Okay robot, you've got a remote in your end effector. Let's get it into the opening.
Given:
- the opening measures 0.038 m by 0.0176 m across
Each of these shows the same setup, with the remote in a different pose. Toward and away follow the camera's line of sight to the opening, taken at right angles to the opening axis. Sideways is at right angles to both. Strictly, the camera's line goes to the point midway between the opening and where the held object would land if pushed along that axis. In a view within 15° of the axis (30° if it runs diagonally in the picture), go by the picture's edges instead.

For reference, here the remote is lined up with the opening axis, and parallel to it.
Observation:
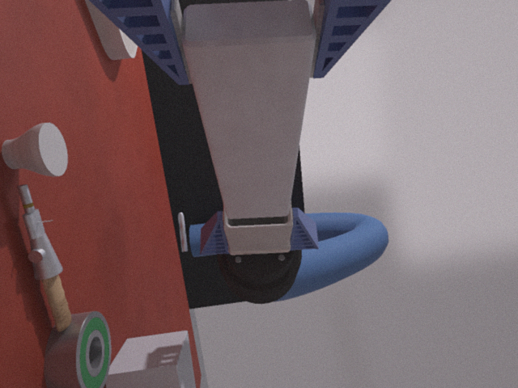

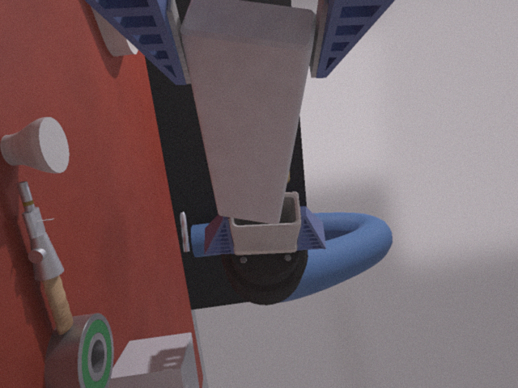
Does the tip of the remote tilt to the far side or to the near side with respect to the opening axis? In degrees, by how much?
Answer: 1° to the near side

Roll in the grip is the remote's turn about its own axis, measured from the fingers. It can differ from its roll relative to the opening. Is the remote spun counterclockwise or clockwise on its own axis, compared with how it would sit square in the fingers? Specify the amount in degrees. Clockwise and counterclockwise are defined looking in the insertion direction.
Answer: 12° clockwise

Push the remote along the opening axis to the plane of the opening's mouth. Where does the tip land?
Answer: (250, 209)

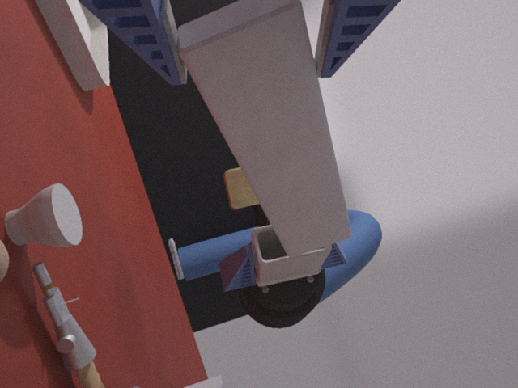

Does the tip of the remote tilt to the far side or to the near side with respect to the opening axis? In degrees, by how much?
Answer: 4° to the near side

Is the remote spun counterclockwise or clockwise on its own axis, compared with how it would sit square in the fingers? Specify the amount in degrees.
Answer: 9° counterclockwise

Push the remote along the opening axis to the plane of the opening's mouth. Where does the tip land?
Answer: (314, 239)
